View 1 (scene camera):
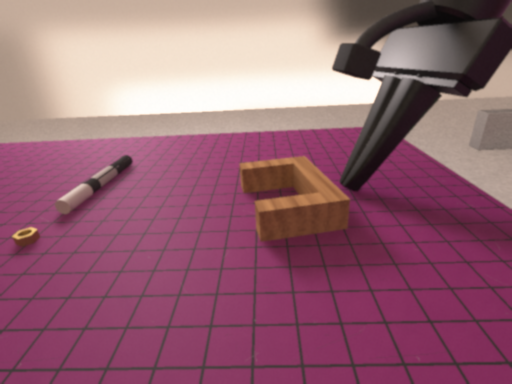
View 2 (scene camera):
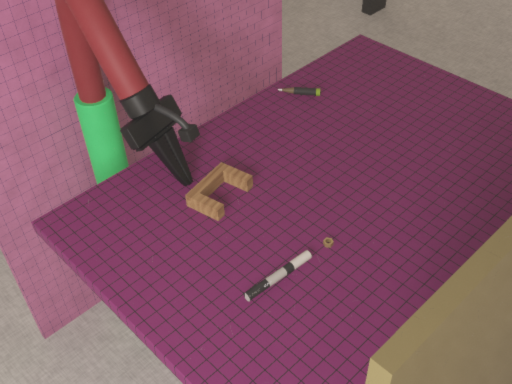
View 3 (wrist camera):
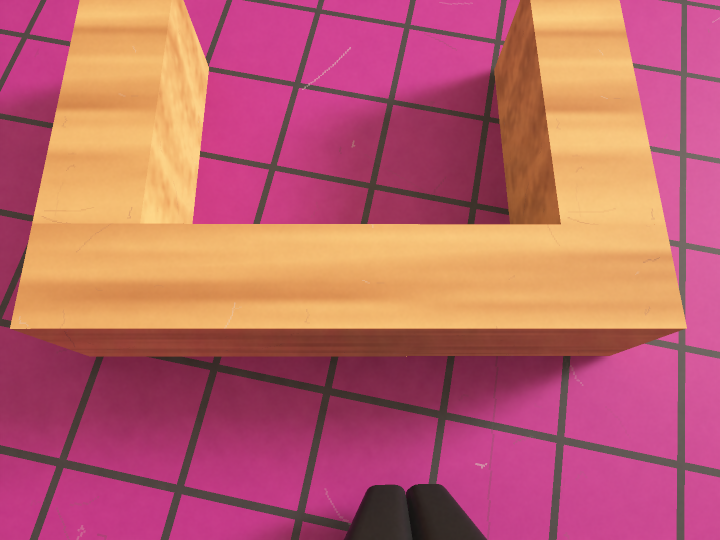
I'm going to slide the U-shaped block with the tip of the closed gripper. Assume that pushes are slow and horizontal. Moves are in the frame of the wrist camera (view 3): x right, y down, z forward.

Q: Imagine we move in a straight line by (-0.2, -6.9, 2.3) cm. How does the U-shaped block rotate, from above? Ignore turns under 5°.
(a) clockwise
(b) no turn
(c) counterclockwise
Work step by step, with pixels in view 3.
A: The push goes from (405, 521) to (387, 184).
In view 3, it goes mostly up.
The center of mass is at (351, 209). Projected to the push's height, it's at (351, 227).
The push's line passes right of the center of mass.
Pushing up, right of the center of mass, turns it counterclockwise.
Answer: c

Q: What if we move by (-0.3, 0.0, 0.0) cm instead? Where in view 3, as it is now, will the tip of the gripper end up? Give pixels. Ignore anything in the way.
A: (390, 521)

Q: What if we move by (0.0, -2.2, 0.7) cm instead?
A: (402, 399)
